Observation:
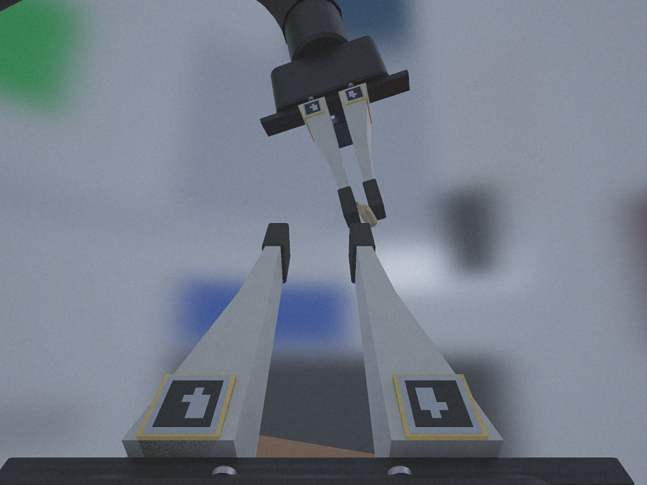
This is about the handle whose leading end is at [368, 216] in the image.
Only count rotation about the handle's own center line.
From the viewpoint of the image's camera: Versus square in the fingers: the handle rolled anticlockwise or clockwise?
anticlockwise
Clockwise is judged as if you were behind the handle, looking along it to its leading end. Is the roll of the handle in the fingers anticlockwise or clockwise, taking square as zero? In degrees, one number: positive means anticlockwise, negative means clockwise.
-14.2
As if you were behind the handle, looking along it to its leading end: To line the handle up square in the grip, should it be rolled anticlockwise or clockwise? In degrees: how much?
anticlockwise, 14.2°
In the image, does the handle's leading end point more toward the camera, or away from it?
toward
